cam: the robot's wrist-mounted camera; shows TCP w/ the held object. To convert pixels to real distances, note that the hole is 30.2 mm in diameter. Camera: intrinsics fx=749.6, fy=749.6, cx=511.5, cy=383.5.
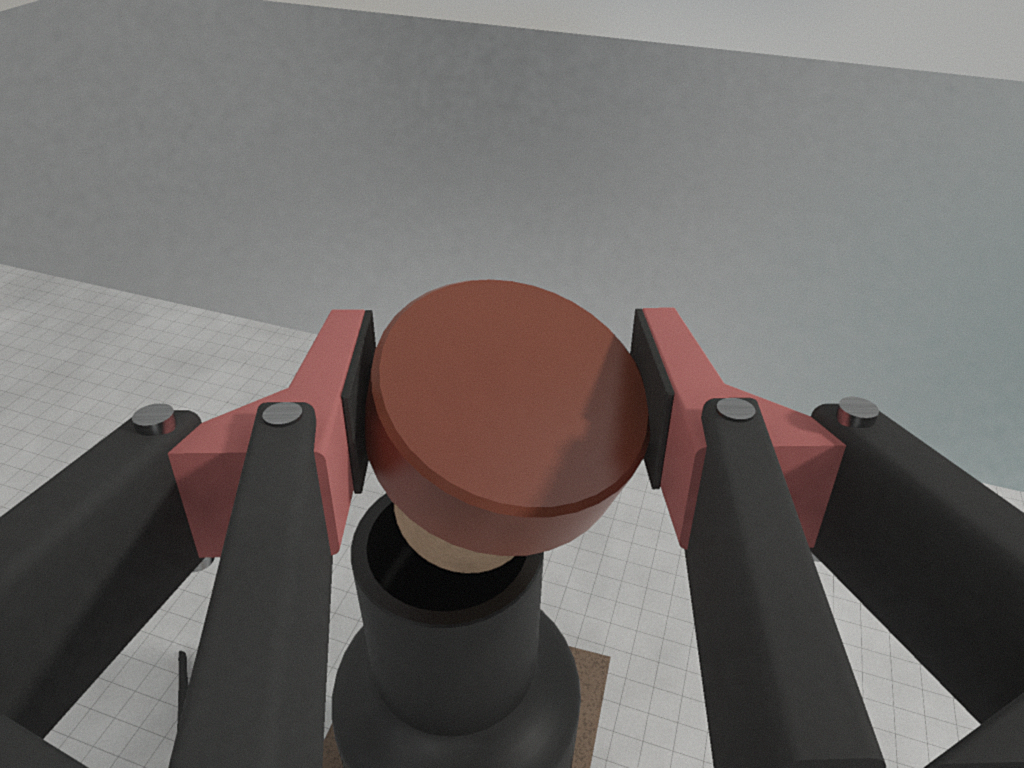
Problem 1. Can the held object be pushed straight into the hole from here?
No. Swing the held object's tail end 12° left and 15° away from the camera, pivoting on its lower end. Move the held object 3.5 mm left and 2.5 mm toward the camera. Then push it straight in.
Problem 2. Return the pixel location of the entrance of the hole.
(447, 541)
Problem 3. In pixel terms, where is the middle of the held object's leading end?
(464, 505)
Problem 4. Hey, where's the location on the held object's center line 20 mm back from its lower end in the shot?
(488, 450)
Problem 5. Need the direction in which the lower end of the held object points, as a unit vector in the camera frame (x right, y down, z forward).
[-0.24, 0.58, 0.78]
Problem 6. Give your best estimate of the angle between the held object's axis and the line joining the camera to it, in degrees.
29
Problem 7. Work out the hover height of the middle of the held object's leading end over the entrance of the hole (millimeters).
6.9
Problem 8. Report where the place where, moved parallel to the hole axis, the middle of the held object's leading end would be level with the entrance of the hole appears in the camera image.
(465, 529)
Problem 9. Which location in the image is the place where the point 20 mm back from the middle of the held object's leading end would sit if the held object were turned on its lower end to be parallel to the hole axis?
(461, 425)
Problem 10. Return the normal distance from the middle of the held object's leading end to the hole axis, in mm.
4.2
